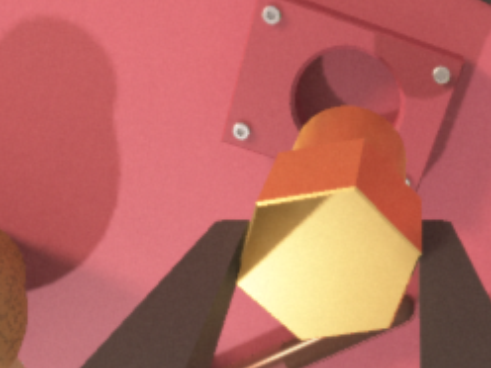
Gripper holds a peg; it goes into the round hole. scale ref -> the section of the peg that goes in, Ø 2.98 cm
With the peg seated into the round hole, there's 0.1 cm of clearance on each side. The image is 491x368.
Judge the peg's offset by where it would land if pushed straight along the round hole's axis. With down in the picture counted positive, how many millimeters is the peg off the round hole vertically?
8.4 mm
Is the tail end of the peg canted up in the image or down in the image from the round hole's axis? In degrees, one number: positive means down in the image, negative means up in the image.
7
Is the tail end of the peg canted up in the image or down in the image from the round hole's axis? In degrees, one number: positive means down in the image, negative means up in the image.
7
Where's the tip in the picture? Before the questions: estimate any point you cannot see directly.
(350, 156)
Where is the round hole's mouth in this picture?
(347, 104)
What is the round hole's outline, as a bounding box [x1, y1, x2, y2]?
[294, 49, 400, 155]
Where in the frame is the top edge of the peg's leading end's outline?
(348, 110)
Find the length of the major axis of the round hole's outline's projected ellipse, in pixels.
108
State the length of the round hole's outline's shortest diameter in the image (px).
104
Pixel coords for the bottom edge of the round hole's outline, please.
(349, 155)
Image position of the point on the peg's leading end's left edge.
(302, 156)
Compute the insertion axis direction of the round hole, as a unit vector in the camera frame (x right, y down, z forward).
[0.01, -0.39, 0.92]
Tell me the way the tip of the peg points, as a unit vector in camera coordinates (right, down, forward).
[0.02, -0.49, 0.87]
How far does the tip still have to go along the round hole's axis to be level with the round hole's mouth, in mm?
Can't tell exactly when looking along the axis: probably 19 to 41 mm. A look from the side would help.
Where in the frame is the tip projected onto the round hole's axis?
(338, 125)
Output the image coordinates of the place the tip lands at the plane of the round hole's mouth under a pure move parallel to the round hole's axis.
(358, 131)
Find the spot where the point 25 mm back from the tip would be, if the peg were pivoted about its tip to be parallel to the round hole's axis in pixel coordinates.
(341, 187)
